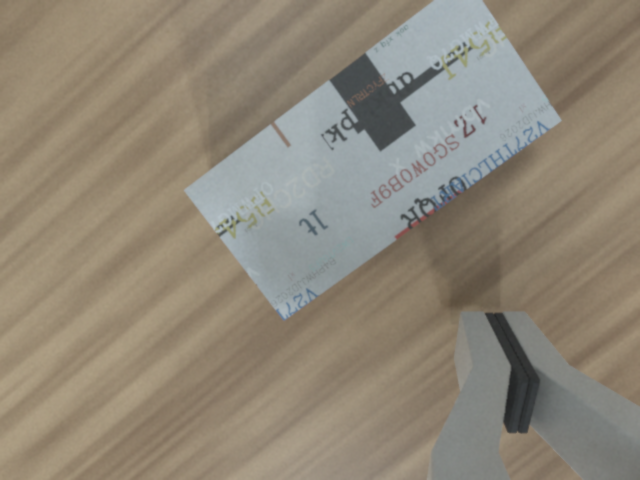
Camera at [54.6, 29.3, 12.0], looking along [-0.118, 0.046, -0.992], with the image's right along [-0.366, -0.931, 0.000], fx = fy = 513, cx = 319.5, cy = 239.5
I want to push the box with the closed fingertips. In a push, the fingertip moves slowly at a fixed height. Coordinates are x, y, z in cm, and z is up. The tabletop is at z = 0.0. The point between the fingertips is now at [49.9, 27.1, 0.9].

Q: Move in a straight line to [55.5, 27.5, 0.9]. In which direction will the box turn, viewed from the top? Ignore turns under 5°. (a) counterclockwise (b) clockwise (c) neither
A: a
